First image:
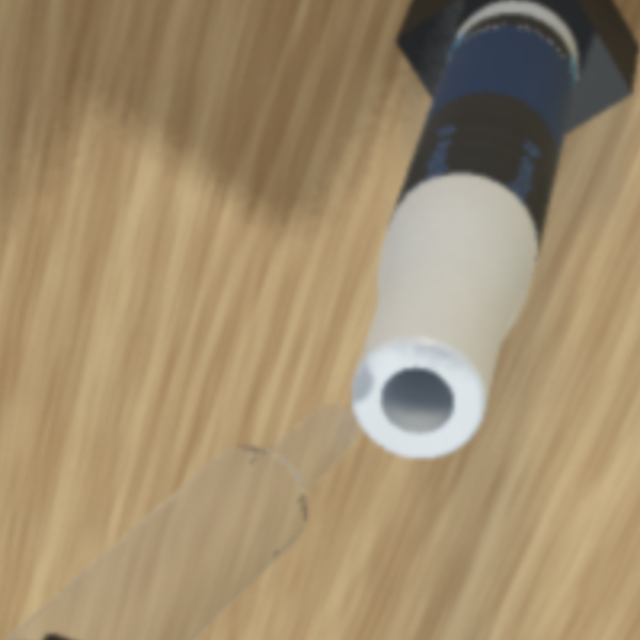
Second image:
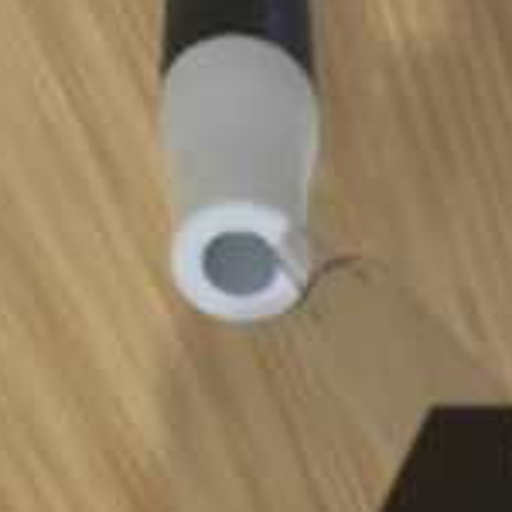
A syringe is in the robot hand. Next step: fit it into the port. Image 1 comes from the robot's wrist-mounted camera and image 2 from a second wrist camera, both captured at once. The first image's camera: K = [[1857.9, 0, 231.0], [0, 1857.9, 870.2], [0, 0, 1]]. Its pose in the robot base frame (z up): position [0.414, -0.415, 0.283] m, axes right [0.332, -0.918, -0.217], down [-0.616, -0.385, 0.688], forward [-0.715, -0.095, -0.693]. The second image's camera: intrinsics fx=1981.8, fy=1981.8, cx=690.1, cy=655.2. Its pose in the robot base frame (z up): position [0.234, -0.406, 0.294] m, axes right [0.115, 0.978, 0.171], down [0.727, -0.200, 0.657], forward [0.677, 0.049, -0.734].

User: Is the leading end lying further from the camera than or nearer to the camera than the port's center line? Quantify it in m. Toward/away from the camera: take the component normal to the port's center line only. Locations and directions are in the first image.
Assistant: Further, 0.0021 m
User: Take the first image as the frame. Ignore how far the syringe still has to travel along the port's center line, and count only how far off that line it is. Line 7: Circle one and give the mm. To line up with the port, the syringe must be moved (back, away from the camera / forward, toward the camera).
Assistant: Forward, toward the camera, 2.1 mm
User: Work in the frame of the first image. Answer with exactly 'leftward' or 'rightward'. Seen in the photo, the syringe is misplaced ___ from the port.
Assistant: leftward
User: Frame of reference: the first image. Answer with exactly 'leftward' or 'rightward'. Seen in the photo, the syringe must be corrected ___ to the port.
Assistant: rightward
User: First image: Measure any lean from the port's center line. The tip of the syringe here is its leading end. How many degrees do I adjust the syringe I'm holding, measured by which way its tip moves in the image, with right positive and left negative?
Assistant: -18.1°
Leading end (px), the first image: [336, 426]
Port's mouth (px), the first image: [417, 401]
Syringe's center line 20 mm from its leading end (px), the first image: [222, 530]
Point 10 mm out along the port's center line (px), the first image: [400, 460]
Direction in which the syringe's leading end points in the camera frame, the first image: [0.51, -0.58, 0.63]
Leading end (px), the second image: [299, 249]
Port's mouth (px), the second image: [240, 263]
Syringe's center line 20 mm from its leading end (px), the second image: [375, 339]
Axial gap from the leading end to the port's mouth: 0.0047 m
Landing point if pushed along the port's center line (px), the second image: [297, 223]
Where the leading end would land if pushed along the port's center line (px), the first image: [345, 399]
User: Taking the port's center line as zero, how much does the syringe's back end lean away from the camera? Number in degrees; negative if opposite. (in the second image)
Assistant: -8.6
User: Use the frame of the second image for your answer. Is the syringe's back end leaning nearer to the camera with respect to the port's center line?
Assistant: Yes
